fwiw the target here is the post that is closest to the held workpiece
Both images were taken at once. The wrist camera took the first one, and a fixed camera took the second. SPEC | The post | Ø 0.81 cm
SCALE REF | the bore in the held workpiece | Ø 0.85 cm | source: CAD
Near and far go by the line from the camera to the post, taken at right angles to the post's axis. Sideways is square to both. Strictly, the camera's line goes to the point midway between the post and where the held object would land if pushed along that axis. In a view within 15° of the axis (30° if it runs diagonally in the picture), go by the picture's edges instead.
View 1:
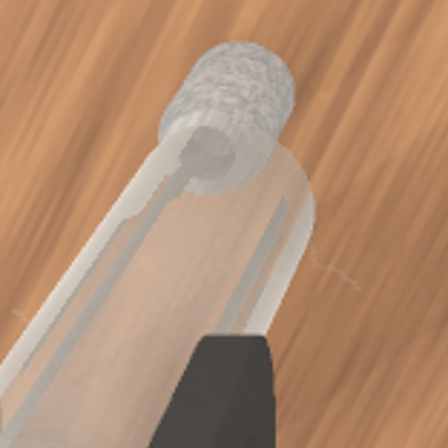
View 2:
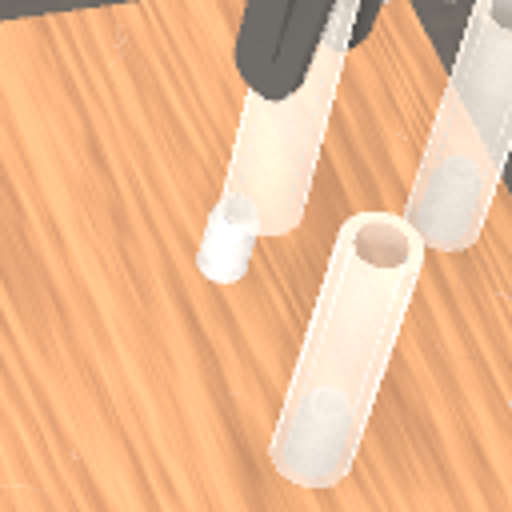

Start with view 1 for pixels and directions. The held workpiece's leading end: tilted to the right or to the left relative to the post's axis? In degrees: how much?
1° right

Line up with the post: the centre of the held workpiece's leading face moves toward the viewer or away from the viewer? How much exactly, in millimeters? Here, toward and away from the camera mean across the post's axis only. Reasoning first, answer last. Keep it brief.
View 1: leading end at (224, 206), post at (206, 153)
View 2: leading end at (262, 206), post at (237, 209)
Let g be the gap along the axis, d the offset away from view 1's camera, and s the offset to the right in view 1
s ≈ 2.9 mm
In view 1 it looks 2.7 mm out along the axis: 0.39 g + 0.92 d - 0.02 s = 2.7
In view 2 it looks 1.4 mm out along the axis: 0.66 g - 0.64 d + 0.39 s = 1.4
Solving: g = 2.3 mm, d = 2.0 mm
Final answer: 2.0 mm toward

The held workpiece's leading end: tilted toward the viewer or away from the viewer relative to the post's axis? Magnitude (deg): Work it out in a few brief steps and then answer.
Leading end at (224, 206)
30 mm back along its center line: (122, 383)
If it were straight, that would be at (124, 397)
The difference has a component of 11.6 px toward the viewer
At about 15.76 px/mm, that's 11.6 / 15.76 = 0.7 mm
Its rear end leans asin(0.7 / 30) = 1° that way, so its leading end points away from the viewer
Final answer: 1° away

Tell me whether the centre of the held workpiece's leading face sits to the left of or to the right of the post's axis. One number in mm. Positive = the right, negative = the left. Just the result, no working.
+2.9
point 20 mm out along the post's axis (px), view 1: (142, 264)
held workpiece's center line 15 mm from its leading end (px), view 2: (278, 142)
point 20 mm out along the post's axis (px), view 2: (262, 125)
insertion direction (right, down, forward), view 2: [-0.28, 0.67, 0.69]
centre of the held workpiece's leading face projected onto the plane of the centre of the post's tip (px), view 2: (259, 216)
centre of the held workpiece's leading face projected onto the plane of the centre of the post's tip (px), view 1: (230, 194)
